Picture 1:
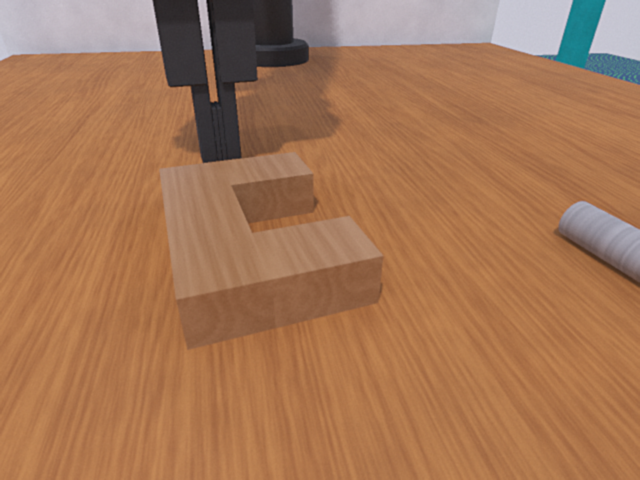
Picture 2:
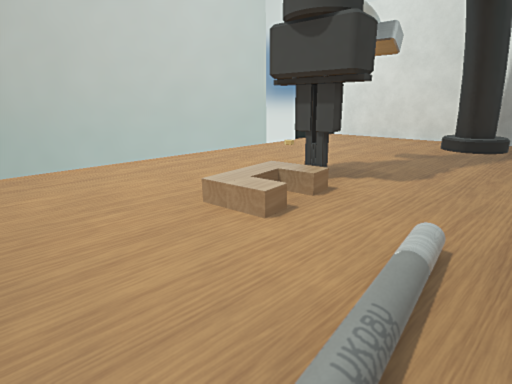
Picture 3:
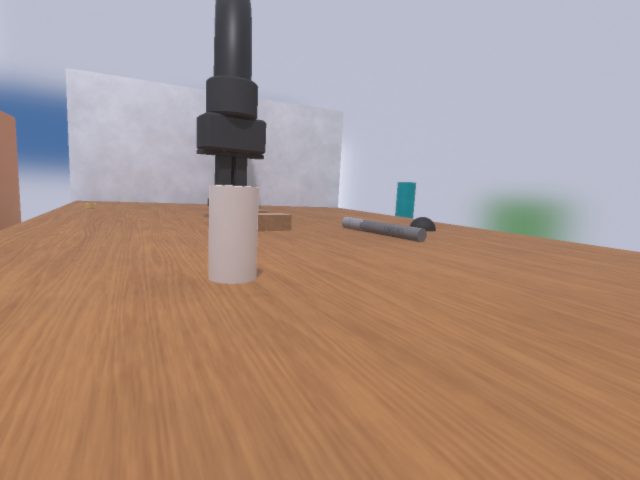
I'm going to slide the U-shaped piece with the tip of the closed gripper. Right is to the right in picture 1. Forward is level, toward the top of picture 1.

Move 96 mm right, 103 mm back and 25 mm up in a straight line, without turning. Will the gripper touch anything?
Yes.
